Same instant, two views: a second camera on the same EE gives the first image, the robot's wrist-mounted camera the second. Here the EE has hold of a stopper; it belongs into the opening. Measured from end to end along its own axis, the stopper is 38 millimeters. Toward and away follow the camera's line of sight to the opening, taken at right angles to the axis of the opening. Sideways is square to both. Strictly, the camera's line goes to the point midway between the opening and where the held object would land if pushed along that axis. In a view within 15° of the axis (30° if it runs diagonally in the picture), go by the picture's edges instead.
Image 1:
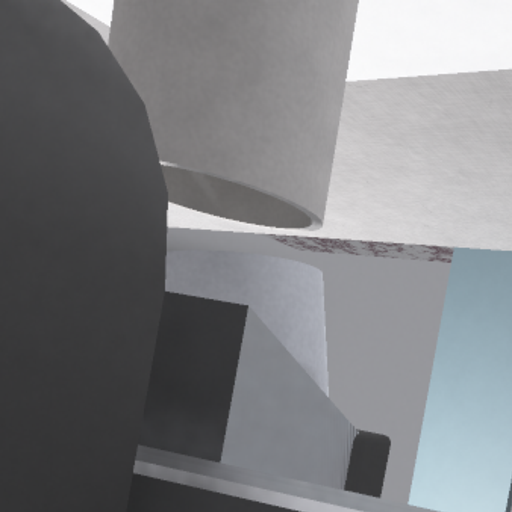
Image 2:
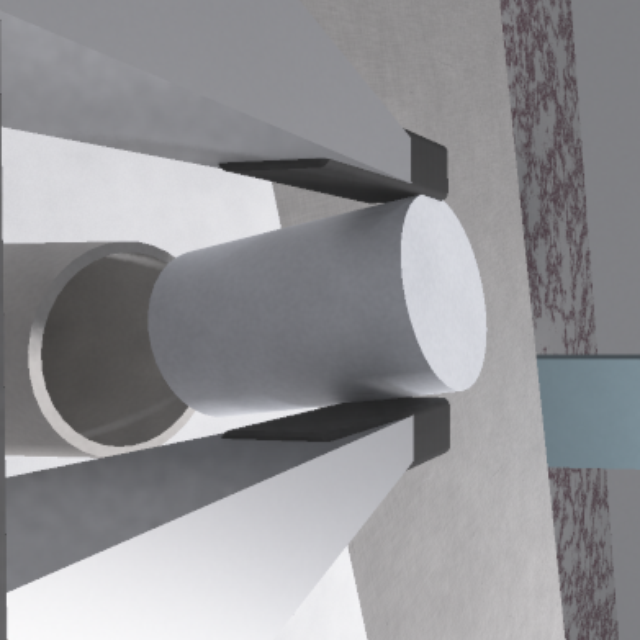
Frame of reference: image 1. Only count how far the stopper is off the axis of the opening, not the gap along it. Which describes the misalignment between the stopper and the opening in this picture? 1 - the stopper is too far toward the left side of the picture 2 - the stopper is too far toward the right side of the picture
2
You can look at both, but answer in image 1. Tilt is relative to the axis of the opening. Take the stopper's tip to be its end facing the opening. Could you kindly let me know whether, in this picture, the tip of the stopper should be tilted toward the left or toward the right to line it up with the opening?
The tip should be tilted toward the right.
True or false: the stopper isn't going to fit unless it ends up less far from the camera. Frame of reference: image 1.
True
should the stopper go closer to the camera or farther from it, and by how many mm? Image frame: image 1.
closer to the camera, 3.6 mm
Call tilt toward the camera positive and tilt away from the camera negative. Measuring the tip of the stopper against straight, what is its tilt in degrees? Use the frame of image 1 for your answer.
-4°
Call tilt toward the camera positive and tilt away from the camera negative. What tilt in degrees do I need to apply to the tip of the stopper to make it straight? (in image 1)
+4°
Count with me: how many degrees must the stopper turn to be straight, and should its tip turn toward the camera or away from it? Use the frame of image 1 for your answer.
4 degrees, toward the camera.
